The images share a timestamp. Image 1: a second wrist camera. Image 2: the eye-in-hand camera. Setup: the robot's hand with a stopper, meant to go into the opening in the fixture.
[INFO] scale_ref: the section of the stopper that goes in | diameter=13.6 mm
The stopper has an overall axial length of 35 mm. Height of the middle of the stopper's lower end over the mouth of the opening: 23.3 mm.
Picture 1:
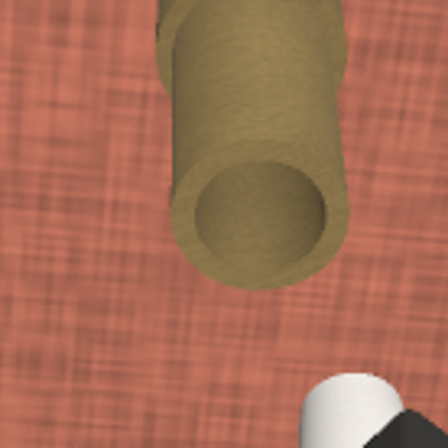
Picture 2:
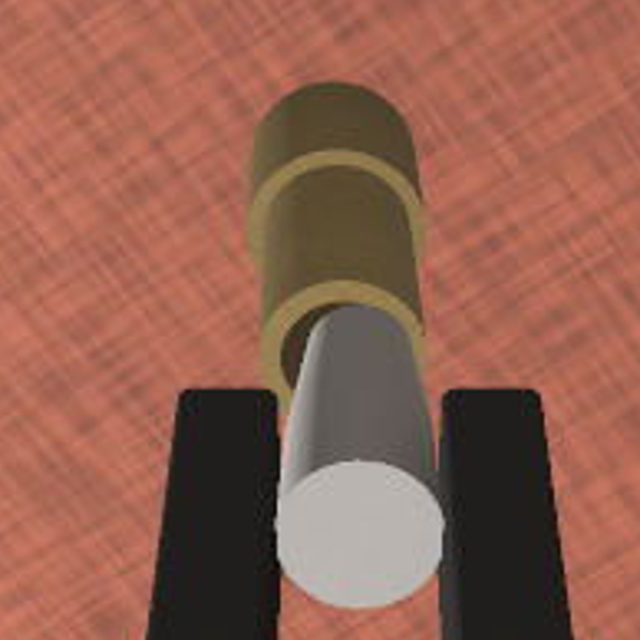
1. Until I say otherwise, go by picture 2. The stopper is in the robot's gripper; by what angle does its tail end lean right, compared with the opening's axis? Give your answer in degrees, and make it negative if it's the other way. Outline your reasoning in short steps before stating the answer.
Tip at (359, 351)
30 mm back along its center line: (359, 505)
If it were straight, that would be at (369, 504)
The difference has a component of 10.3 px left
At about 11.61 px/mm, that's 10.3 / 11.61 = 0.9 mm
Its tail end leans asin(0.9 / 30) = 2° that way, so its tip points right
Answer: -2

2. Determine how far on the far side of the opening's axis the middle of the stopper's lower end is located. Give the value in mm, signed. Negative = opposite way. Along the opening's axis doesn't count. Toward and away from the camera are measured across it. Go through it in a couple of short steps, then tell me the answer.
Picture 2: tip at (359, 351), opening at (343, 358)
Picture 1: tip at (351, 415), opening at (260, 216)
Let g be the gap along the axis, d the offset away from picture 2's camera, and s the offset to the right in picture 2
s ≈ 1.8 mm
In picture 2 it looks -0.6 mm out along the axis: 0.44 g + 0.9 d - 0.01 s = -0.6
In picture 1 it looks 20.3 mm out along the axis: 0.54 g - 0.55 d + 0.64 s = 20.3
Solving: g = 23.2 mm, d = -12.0 mm
Answer: -12.0

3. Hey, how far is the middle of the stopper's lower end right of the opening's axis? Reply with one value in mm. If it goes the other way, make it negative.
1.8
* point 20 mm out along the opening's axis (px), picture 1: (266, 326)
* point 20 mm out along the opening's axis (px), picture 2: (347, 443)
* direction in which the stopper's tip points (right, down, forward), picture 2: [0.00, -0.40, 0.92]
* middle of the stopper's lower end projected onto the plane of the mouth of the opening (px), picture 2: (353, 258)
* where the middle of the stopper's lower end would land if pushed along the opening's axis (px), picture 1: (337, 283)

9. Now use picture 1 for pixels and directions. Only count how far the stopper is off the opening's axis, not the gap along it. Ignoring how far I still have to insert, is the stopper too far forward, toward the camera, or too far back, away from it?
It's too far back.

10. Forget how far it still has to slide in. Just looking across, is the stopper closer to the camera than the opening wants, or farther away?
farther away

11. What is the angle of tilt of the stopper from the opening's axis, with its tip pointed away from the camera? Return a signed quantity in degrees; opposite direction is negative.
1
